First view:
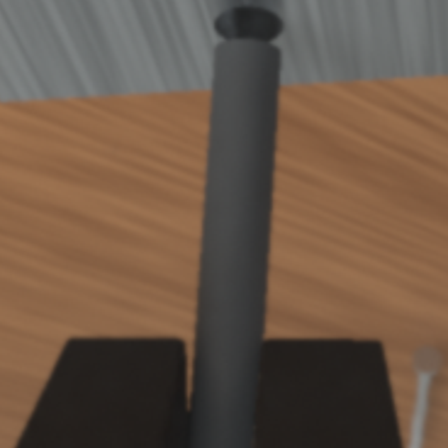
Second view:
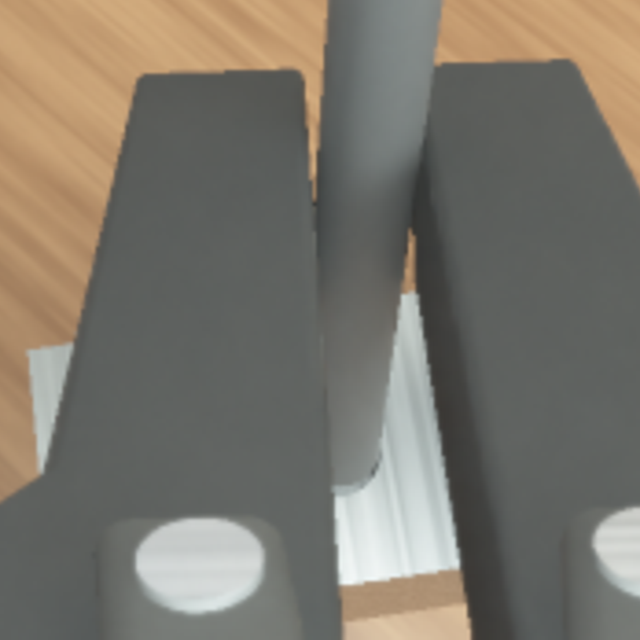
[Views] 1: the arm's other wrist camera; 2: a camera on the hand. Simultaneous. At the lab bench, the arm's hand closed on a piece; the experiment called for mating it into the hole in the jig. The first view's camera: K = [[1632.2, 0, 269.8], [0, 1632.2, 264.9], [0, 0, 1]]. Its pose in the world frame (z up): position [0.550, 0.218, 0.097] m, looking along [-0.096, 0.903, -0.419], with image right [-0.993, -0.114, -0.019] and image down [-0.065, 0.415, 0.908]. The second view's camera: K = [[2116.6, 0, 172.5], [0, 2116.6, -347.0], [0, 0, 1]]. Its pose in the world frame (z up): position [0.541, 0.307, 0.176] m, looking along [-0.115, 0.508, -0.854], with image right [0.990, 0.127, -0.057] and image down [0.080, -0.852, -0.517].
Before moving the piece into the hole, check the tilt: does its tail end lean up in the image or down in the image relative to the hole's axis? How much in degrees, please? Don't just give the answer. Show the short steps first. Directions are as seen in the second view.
Tip at x=338, y=445
50 mm back along its center line: x=379, y=48
If it were straight, that would be at x=347, y=241
The difference has a component of 198.9 px up in the image
At about 19.48 px/mm, that's 198.9 / 19.48 = 10.2 mm
Its tail end leans asin(10.2 / 50) = 12° that way, so its tip points down in the image
Answer: Up, 12 degrees
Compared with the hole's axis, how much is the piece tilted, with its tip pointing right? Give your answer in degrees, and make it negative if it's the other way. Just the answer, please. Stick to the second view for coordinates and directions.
-2
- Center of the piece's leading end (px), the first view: x=248, y=51
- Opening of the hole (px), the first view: x=248, y=26
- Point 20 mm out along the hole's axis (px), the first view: x=242, y=236
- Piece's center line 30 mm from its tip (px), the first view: x=225, y=400
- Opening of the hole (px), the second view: x=337, y=450
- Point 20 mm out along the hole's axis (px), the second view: x=340, y=387
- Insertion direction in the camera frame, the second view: [0.06, 0.52, 0.85]
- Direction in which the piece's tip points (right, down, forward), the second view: [0.01, 0.68, 0.73]
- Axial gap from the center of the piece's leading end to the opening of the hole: 2.6 mm
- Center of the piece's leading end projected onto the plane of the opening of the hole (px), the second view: x=337, y=452
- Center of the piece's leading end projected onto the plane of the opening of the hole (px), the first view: x=248, y=25
